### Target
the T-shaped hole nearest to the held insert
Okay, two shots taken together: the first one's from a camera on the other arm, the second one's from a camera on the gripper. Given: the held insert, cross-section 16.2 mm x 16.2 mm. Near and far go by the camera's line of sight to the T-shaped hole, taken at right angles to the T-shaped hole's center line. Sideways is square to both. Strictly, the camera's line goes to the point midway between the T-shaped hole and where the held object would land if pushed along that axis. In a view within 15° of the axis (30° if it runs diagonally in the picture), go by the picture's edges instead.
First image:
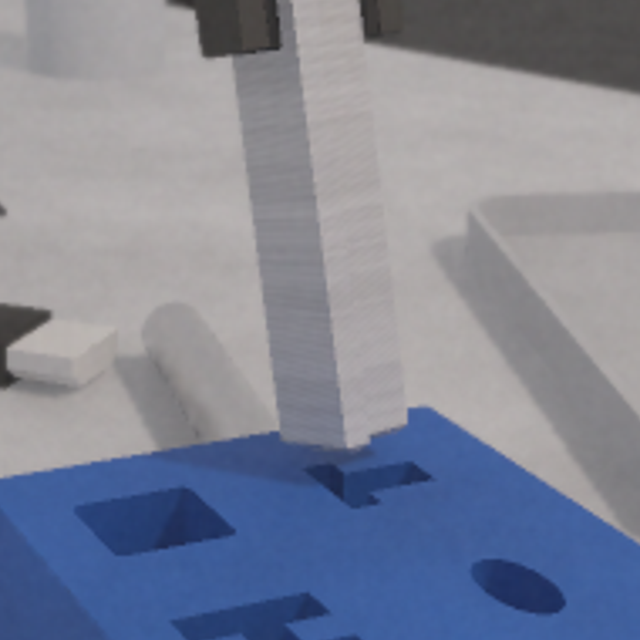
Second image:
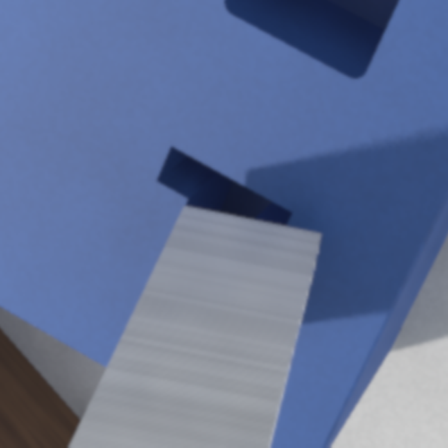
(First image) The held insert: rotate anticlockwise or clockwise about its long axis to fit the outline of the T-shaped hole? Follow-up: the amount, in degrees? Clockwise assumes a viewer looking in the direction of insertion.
Clockwise, 12°

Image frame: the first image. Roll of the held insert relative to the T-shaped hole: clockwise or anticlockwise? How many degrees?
Anticlockwise, 12°
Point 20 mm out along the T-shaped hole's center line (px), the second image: (129, 308)

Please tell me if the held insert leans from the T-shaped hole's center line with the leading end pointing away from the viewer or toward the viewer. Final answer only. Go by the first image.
Toward

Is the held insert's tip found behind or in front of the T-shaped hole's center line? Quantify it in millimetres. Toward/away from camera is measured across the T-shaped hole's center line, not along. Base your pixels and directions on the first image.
Behind, 6 mm

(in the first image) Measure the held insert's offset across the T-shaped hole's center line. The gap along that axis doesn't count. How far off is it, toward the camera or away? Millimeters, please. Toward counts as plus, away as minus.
-6 mm
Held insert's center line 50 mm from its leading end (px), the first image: (315, 115)
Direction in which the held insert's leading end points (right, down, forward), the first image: [0.13, 0.97, 0.18]
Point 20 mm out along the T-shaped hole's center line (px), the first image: (379, 355)
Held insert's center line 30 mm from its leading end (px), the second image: (191, 425)
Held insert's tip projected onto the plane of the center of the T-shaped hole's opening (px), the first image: (354, 463)
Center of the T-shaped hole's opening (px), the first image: (375, 479)

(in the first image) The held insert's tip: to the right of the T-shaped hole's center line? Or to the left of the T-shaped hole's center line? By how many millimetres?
Left, 3 mm

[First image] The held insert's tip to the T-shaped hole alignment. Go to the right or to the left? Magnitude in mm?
Right, 3 mm
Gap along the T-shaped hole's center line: 4 mm
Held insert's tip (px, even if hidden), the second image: (242, 277)

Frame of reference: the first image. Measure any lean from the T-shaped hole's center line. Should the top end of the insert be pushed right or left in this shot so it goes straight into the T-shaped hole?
Right.

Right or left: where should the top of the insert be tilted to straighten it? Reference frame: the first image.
right
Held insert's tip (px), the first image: (354, 439)
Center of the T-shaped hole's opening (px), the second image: (206, 236)
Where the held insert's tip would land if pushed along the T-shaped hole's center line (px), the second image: (255, 263)
